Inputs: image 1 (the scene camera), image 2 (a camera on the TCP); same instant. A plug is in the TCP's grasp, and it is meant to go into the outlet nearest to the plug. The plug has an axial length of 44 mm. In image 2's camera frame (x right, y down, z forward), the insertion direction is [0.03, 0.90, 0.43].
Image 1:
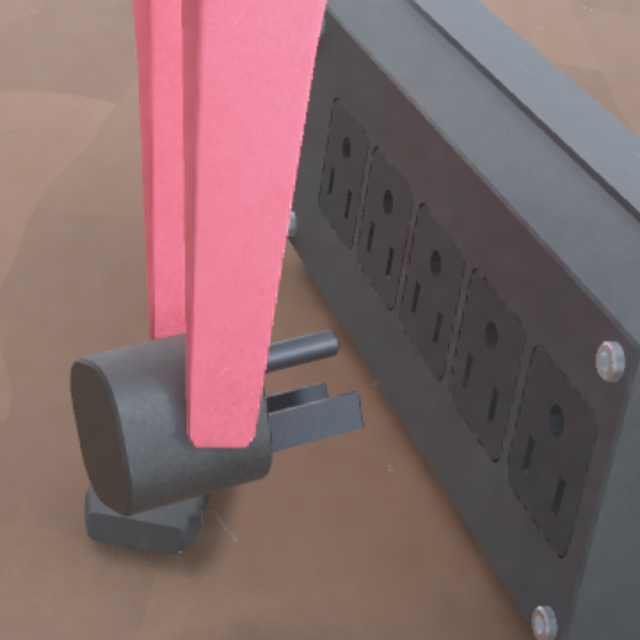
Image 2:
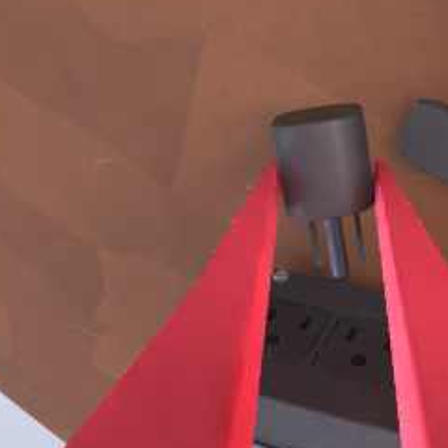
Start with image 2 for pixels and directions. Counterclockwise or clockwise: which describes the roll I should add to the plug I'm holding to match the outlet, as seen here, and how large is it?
Clockwise, 22.3°.
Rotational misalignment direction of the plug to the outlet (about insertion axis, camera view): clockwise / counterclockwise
counterclockwise
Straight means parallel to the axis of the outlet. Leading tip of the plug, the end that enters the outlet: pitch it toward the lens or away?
Away
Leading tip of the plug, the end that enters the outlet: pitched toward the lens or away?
Toward the lens
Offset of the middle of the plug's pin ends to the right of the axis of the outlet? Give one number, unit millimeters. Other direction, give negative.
-7.0
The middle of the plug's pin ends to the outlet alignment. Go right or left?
right
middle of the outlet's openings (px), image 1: [485, 364]
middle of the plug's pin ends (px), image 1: [339, 375]
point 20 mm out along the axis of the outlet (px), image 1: [382, 367]
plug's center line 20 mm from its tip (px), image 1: [234, 402]
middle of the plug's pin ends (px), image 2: [341, 267]
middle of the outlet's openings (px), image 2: [365, 348]
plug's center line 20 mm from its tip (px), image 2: [330, 200]
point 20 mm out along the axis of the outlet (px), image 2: [365, 297]
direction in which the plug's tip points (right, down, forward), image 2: [0.15, 0.95, 0.25]
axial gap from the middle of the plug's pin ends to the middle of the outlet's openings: 30.7 mm
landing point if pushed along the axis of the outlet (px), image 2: [343, 348]
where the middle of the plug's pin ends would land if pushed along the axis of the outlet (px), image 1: [501, 370]
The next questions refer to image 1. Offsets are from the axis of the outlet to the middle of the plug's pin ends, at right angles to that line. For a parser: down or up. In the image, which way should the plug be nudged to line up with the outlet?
up
